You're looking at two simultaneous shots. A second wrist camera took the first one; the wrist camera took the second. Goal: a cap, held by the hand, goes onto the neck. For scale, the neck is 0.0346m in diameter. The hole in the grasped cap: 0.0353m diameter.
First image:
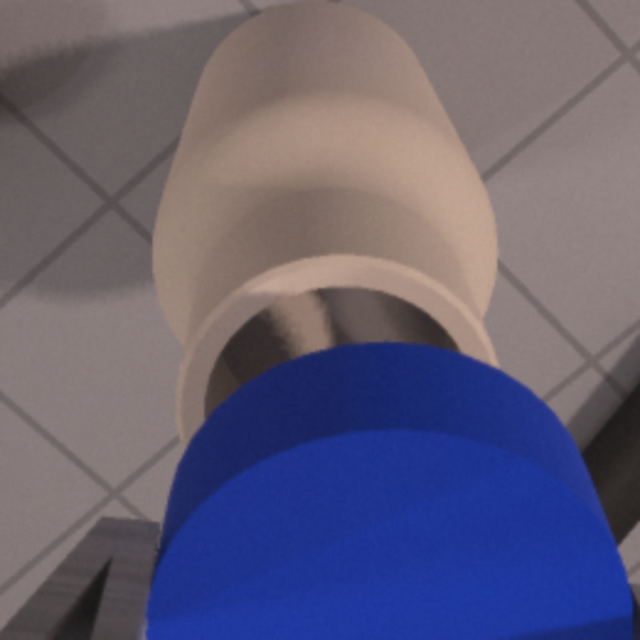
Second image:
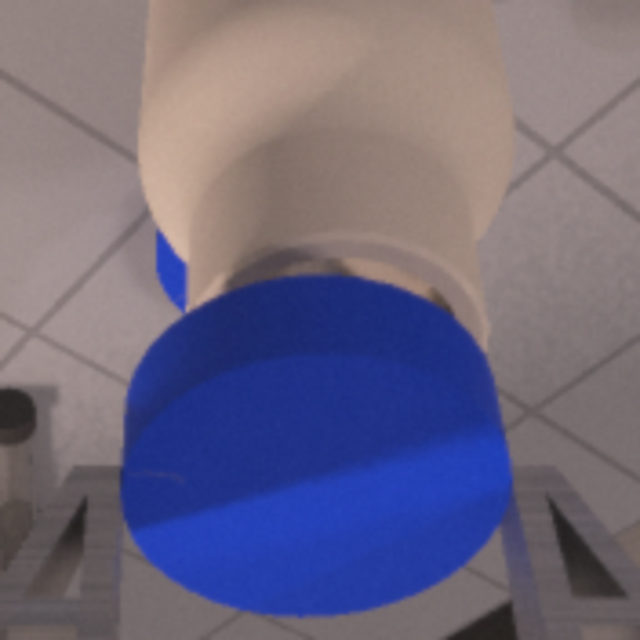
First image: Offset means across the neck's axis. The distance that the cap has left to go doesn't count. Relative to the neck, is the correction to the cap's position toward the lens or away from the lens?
Toward the lens
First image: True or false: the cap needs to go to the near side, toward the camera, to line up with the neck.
True
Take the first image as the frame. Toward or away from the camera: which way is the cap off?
Away from the camera
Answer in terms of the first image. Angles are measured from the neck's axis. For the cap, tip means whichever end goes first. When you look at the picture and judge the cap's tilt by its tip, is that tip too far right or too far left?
The tip is too far right.
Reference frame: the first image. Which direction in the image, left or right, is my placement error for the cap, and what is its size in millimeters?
Right, 3 mm
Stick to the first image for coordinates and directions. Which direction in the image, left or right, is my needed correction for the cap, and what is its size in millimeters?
Left, 3 mm
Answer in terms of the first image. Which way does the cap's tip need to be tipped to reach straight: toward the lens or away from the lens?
Away from the lens, by 2°.
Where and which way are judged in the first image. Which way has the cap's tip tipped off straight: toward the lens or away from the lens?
Toward the lens, by 2°.
